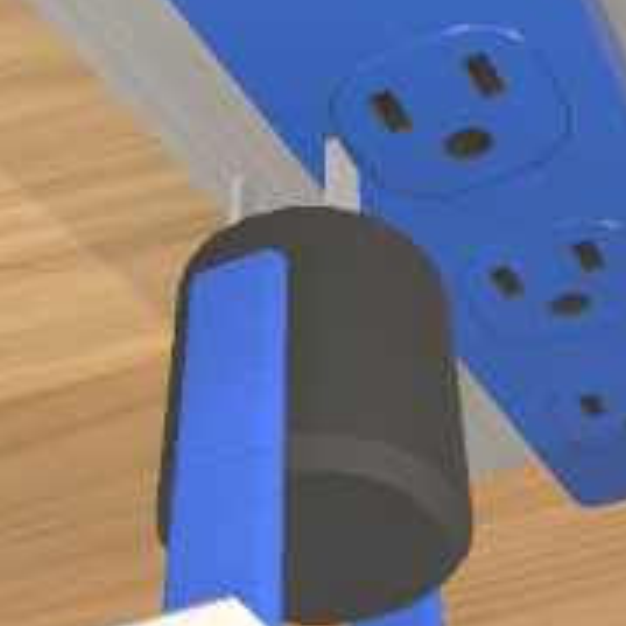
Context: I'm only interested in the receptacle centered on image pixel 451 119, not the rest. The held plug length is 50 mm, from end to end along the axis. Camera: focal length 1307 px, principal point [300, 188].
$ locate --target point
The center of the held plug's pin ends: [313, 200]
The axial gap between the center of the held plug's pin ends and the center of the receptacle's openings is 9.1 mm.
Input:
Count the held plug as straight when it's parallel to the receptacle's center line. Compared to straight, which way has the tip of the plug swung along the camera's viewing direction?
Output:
Away from the camera

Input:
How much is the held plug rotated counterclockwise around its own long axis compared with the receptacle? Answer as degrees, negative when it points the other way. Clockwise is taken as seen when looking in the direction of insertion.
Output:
0

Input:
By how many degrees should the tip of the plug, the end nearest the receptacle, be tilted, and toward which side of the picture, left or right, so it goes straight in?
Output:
3° to the left

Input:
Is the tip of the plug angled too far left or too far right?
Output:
Too far right

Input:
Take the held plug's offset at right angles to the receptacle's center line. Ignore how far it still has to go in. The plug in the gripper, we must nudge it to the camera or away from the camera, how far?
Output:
To the camera, 1 mm.

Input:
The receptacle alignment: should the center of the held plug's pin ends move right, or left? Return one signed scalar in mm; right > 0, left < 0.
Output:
+19

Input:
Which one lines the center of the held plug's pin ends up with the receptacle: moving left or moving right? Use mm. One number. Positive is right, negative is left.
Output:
+19

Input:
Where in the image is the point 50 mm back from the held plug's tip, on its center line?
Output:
[315, 551]

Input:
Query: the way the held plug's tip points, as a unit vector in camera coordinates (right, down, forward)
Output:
[0.00, -0.68, 0.74]

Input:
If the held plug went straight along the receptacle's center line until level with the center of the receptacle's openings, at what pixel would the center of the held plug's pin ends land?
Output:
[308, 145]

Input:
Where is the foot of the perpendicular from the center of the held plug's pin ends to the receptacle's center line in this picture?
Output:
[462, 173]

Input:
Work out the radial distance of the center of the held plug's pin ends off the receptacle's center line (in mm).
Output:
19 mm

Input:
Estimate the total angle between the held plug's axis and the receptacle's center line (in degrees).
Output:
9°
